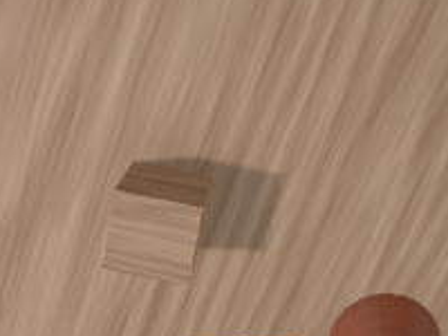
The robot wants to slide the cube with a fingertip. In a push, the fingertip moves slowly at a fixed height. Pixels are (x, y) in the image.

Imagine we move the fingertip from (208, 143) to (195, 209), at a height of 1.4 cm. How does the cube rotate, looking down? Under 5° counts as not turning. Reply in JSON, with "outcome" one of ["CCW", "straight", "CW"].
{"outcome": "CW"}
